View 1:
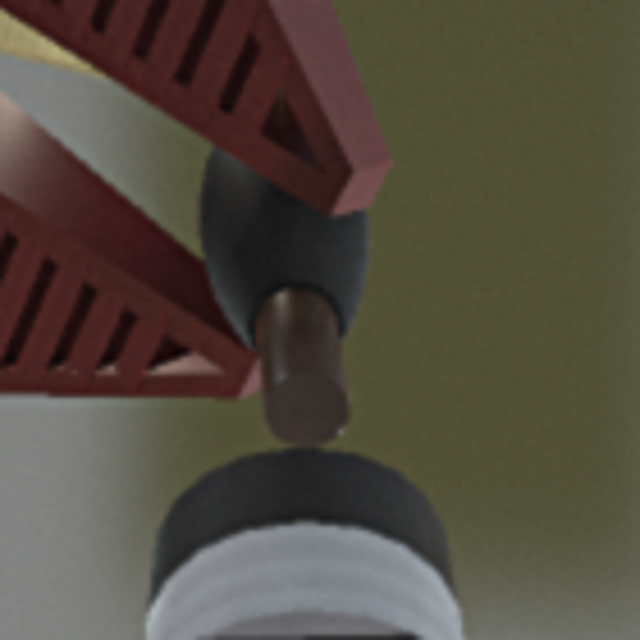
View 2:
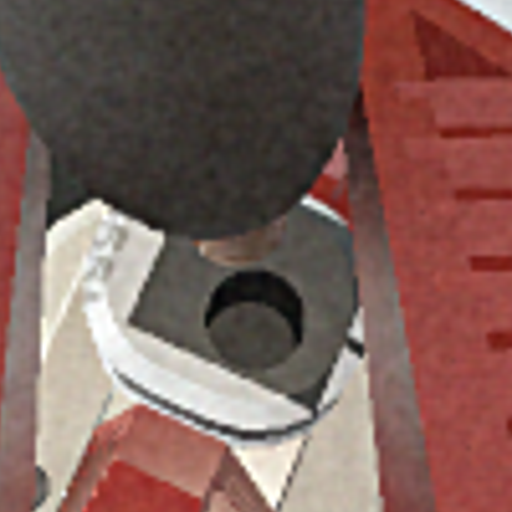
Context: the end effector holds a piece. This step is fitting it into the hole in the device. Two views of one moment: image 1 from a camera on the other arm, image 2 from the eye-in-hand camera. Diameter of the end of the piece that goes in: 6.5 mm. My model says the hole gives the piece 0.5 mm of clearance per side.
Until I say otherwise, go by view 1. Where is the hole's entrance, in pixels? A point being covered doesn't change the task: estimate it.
[279, 549]

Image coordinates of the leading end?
[306, 410]

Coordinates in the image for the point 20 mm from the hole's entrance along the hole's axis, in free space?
[276, 387]

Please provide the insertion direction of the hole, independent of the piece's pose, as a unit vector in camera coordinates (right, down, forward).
[0.05, 0.55, -0.83]

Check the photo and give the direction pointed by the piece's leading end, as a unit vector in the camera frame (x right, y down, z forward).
[0.09, 0.49, -0.87]

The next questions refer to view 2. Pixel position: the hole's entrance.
[255, 319]

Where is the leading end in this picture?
[236, 215]

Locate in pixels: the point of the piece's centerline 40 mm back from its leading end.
[185, 30]

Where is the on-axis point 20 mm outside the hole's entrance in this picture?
[265, 270]

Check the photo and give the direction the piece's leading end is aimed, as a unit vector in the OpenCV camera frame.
[0.07, 0.39, 0.92]

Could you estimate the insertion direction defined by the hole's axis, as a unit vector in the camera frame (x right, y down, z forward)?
[-0.01, 0.39, 0.92]

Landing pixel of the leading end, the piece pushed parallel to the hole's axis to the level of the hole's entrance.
[230, 275]

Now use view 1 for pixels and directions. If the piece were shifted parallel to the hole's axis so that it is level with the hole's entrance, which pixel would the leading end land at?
[314, 587]

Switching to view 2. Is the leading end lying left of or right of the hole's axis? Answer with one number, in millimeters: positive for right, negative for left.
-1.8

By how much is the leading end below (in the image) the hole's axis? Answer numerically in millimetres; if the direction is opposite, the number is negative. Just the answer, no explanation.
-3.2

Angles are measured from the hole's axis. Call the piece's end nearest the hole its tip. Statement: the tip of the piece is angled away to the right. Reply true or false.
true

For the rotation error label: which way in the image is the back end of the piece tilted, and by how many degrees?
Left, 5°

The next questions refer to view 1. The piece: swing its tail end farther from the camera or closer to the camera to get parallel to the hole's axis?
Closer

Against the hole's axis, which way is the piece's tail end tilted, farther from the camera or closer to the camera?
Farther

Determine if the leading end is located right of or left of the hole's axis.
Right
